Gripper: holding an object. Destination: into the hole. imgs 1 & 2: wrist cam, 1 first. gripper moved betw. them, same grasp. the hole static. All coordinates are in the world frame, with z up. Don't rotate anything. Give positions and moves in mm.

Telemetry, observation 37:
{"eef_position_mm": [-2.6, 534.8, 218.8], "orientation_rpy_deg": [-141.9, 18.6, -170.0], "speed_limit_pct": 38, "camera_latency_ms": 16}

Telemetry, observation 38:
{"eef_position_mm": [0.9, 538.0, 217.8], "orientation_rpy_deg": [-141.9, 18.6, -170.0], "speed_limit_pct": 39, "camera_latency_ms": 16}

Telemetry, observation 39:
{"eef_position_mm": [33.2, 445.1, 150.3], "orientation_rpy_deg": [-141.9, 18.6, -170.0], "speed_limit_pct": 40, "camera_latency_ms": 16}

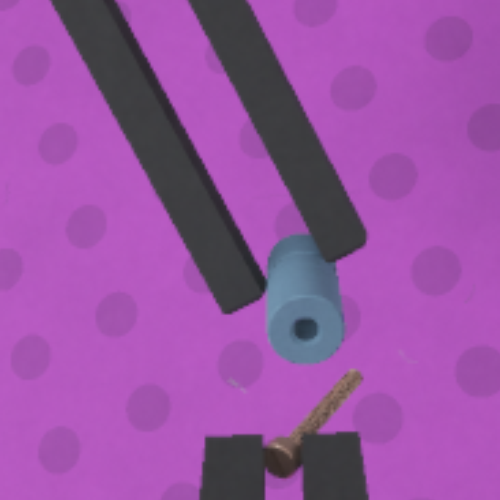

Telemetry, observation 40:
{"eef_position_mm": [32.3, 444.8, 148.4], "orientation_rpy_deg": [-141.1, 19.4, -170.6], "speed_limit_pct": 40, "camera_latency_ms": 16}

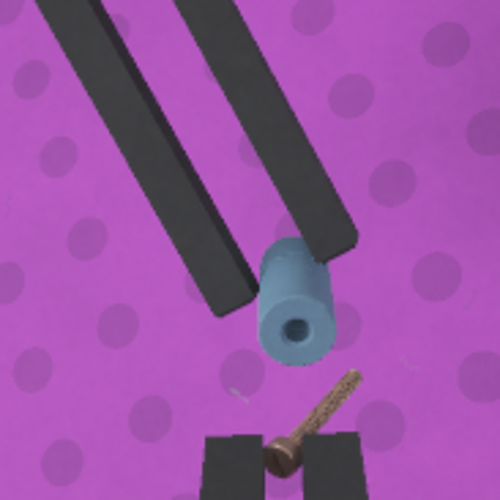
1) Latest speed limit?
40%
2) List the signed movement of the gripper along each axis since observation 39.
[-0.9, -0.3, -1.9]
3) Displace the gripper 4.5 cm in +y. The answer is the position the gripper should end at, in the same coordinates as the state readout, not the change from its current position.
[32.3, 489.8, 148.4]
